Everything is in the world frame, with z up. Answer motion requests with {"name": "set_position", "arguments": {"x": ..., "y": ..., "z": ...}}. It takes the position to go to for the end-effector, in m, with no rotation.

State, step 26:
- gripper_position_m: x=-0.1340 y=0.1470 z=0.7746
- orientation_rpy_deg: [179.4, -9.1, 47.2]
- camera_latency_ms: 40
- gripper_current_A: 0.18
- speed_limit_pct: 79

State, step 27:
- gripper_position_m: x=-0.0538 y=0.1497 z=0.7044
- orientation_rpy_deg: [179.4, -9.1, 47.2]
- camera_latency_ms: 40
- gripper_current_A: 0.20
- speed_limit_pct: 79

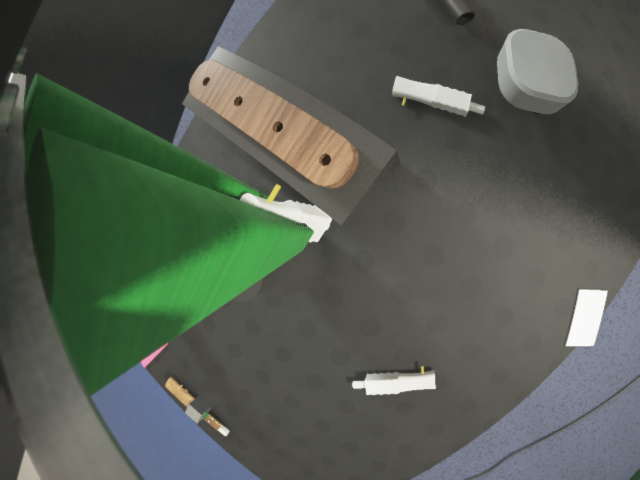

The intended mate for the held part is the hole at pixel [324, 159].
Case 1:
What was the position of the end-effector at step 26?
x=-0.1340 y=0.1470 z=0.7746
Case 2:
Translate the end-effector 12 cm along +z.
{"name": "set_position", "arguments": {"x": -0.0538, "y": 0.1497, "z": 0.8244}}
